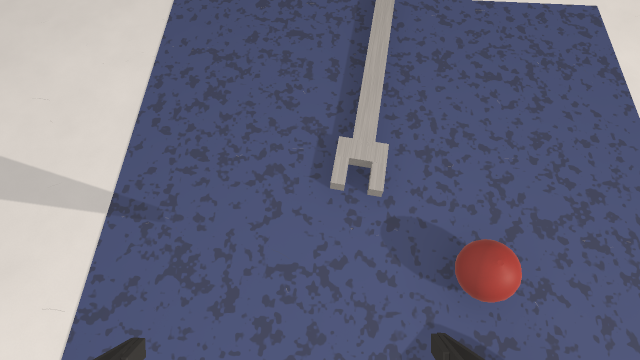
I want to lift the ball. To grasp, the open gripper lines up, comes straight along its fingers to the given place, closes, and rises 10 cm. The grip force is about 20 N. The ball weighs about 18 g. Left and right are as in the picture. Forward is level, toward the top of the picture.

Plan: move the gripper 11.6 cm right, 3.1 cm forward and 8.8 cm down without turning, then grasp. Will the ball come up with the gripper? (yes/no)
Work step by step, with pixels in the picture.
Open fingertips: (398, 300) and (570, 298)
Their height above the table: 1.2 cm
Way in: clear.
The fingers overlap it by 1.1 cm from their tips.
They meet a corner or a slope.
That's too steep for friction to hold.
Answer: no
